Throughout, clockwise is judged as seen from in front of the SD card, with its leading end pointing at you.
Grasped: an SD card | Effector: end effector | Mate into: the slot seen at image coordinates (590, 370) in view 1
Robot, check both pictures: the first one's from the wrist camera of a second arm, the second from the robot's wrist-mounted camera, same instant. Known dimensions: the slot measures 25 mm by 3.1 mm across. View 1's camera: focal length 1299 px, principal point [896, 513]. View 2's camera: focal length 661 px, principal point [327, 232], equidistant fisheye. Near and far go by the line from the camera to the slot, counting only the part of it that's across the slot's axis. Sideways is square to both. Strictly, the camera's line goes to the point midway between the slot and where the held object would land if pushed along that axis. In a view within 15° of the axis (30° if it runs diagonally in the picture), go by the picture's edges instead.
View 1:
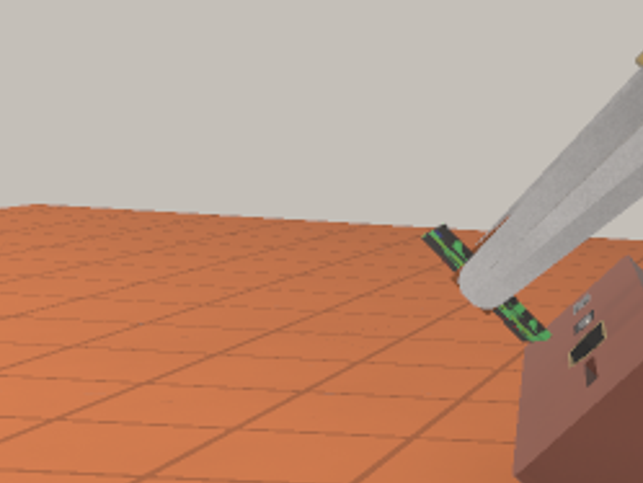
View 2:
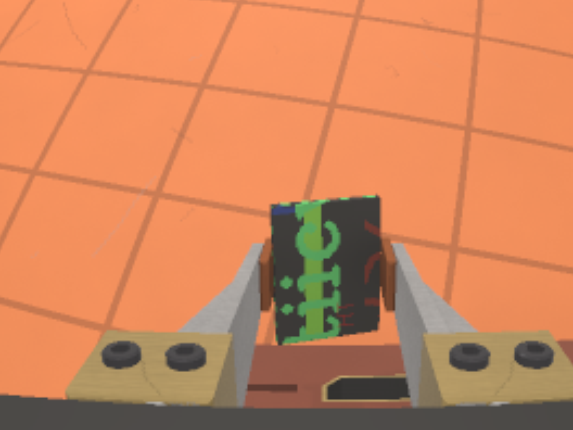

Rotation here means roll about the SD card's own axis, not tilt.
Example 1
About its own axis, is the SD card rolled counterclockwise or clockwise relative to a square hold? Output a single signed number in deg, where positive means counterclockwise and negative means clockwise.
-16.9
